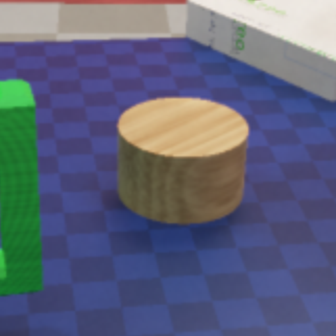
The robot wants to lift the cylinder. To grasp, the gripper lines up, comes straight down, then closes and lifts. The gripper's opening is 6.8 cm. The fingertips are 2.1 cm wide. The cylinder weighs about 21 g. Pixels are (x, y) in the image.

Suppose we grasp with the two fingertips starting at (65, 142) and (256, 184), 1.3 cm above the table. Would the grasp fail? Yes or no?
No
